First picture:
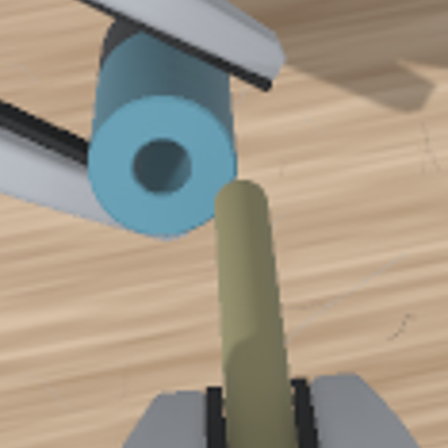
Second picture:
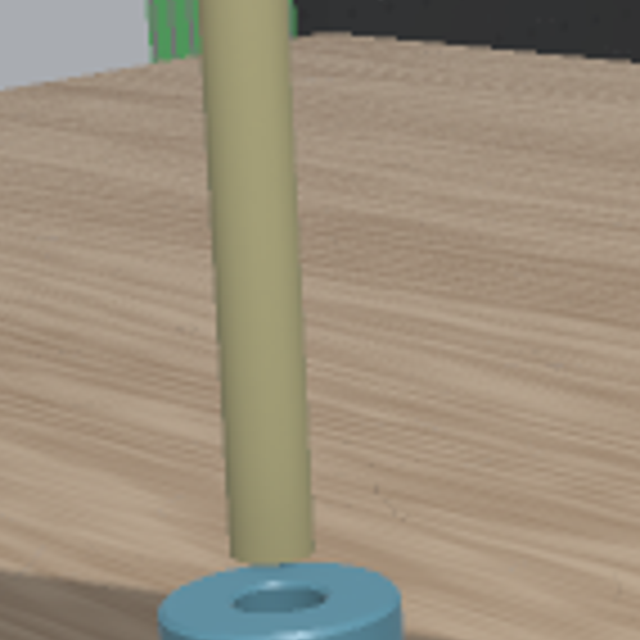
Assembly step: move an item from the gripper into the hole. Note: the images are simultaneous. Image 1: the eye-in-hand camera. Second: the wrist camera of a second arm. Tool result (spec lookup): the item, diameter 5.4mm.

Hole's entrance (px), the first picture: [162, 168]
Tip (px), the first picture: [241, 205]
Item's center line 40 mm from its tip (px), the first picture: [256, 379]
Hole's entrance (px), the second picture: [279, 596]
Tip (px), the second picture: [272, 552]
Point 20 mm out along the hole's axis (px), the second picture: [254, 268]
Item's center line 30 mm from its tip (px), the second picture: [246, 75]
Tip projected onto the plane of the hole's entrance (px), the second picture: [272, 555]
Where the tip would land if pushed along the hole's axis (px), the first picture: [241, 204]
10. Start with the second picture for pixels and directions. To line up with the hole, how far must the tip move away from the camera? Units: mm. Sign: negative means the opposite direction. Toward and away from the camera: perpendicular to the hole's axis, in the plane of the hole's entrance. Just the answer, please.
-8.7
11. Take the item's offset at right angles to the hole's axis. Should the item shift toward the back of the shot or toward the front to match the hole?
Toward the front
